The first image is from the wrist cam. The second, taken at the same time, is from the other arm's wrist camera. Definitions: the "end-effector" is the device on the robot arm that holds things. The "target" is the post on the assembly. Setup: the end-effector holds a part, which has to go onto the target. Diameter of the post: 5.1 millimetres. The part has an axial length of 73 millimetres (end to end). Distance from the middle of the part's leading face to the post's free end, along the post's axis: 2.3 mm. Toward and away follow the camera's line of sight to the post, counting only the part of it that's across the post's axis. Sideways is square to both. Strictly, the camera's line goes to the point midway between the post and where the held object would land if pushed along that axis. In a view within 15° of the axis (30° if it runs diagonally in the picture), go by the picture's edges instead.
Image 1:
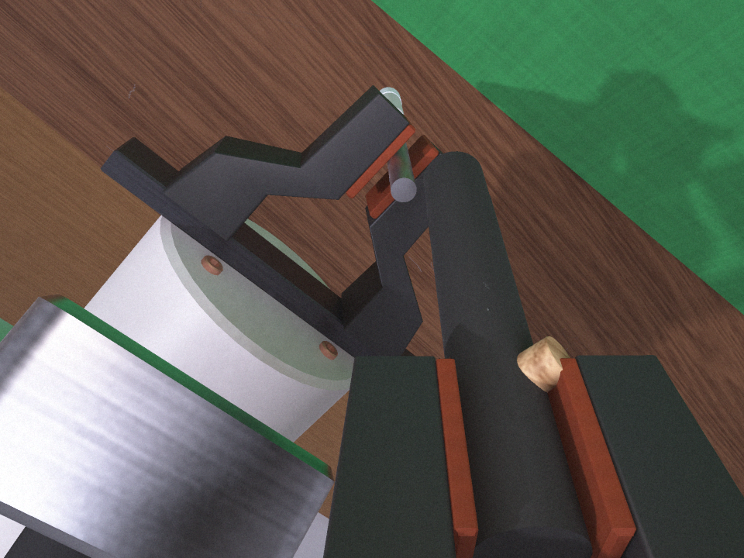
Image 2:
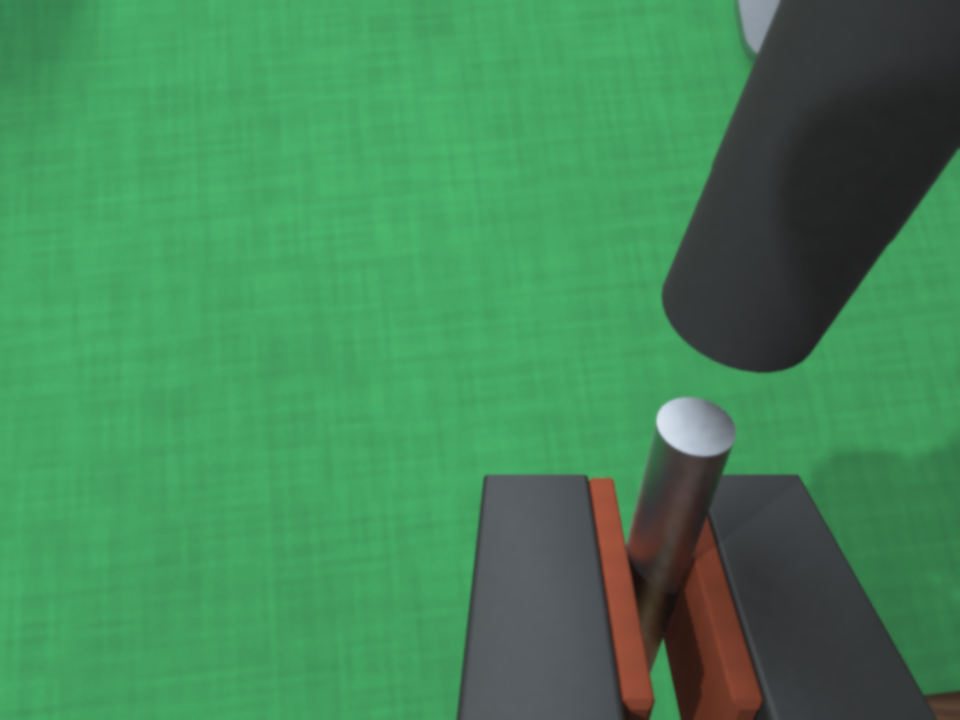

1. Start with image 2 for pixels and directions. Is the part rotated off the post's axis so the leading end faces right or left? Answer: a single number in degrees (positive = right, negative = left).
-8.5

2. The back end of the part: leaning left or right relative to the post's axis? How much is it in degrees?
right, 8.5°

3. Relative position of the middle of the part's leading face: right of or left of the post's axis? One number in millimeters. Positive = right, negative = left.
0

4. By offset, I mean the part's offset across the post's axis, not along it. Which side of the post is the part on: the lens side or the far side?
the far side

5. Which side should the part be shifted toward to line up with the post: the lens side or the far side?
the lens side

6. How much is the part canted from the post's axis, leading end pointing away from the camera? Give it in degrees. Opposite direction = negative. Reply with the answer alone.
4.9

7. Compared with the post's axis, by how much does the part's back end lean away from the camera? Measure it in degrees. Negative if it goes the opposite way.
-4.9

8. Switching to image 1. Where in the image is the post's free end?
(403, 190)

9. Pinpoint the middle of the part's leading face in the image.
(453, 177)

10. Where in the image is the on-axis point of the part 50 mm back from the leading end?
(493, 376)

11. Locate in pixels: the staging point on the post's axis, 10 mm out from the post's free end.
(407, 209)

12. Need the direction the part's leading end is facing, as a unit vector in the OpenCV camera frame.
[0.01, -0.63, 0.77]

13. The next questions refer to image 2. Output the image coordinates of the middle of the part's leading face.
(737, 312)

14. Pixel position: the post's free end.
(696, 425)

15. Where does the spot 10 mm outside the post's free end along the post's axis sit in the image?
(731, 309)

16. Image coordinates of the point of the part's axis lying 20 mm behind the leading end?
(880, 54)

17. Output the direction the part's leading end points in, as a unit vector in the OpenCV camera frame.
[-0.10, 0.62, 0.78]

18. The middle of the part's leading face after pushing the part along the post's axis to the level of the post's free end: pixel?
(730, 336)

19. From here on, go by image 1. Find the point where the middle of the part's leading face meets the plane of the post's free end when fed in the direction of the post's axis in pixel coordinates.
(451, 173)

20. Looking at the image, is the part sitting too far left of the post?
No

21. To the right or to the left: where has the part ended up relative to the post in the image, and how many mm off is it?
To the right, 10 mm
